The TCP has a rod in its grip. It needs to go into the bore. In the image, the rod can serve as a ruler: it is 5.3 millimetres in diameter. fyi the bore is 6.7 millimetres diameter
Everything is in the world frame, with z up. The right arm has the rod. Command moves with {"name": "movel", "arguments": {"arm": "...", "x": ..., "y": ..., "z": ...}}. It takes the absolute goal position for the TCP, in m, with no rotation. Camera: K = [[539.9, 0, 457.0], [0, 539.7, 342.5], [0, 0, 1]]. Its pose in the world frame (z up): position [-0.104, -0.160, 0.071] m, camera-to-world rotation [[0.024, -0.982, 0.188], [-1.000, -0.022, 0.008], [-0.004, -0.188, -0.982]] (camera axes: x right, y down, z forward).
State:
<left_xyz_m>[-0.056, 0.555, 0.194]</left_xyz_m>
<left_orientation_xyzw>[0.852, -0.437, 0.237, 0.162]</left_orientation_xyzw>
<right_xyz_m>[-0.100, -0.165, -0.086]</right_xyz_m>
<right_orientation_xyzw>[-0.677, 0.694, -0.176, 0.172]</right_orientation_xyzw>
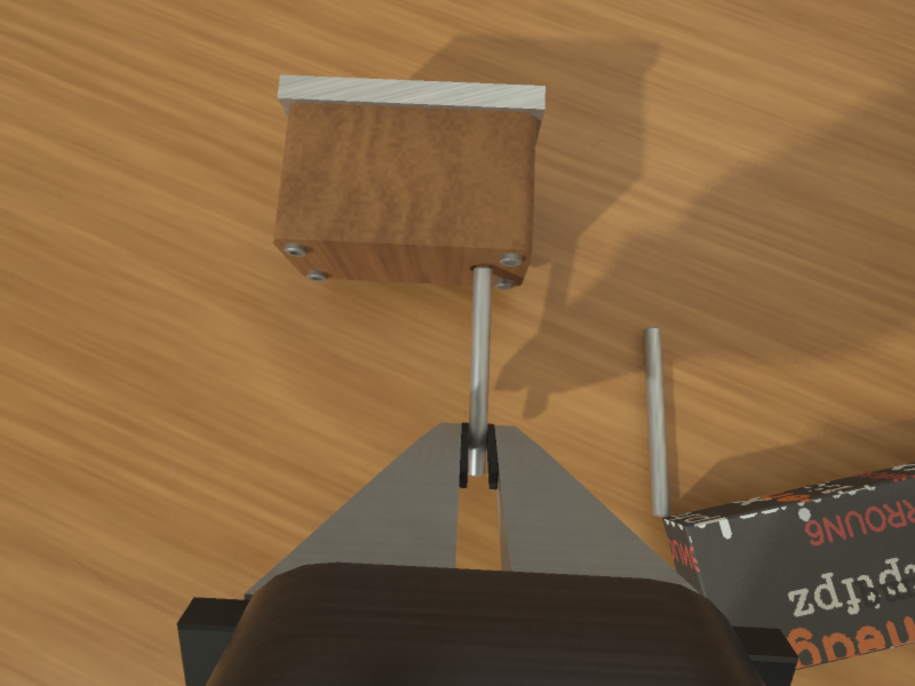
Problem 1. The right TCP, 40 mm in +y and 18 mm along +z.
{"name": "movel", "arguments": {"arm": "right", "x": -0.100, "y": -0.125, "z": -0.068}}
